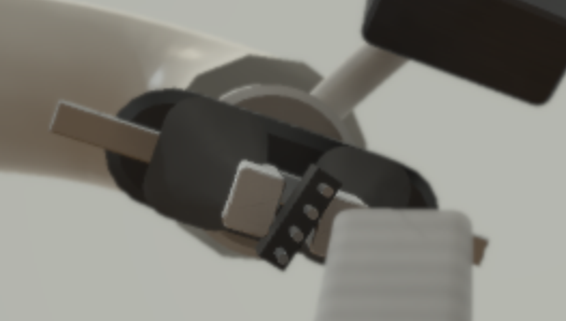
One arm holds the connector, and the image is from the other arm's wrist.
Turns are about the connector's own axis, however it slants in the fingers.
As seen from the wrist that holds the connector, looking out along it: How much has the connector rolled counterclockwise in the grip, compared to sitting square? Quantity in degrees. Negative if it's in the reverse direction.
15
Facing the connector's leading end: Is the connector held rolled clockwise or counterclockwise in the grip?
clockwise
